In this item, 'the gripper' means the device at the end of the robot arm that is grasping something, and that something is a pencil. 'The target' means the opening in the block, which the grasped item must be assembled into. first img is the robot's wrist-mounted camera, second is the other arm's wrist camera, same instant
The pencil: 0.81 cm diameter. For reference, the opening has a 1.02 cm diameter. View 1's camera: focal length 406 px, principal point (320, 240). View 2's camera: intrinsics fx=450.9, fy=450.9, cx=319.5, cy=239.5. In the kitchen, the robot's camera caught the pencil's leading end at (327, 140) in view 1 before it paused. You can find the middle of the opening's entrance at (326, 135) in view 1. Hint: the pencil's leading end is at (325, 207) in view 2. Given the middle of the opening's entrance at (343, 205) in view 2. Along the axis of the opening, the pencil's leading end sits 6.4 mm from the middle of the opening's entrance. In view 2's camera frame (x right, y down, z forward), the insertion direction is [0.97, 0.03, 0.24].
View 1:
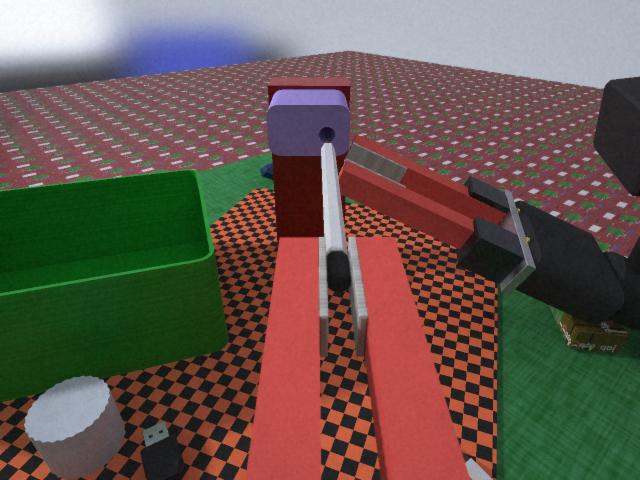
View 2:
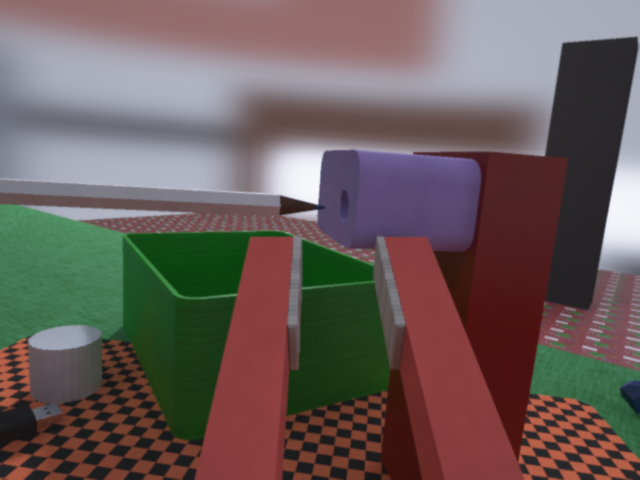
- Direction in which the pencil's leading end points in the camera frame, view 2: [0.97, 0.03, 0.24]
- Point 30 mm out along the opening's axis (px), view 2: (255, 201)

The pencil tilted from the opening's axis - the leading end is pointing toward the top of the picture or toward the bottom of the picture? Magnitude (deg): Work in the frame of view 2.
0 deg
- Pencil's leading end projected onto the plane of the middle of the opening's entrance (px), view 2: (343, 208)
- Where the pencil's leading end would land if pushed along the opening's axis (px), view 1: (326, 136)
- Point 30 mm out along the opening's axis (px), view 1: (328, 151)

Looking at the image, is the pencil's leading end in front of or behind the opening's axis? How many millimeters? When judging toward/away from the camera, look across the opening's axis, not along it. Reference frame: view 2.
Behind, 0.1 mm
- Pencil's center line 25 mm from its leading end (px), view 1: (328, 154)

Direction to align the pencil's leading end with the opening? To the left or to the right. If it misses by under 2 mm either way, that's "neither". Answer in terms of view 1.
neither

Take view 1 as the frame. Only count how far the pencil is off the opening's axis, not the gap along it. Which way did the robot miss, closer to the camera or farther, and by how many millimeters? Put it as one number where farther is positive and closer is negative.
+0.9 mm
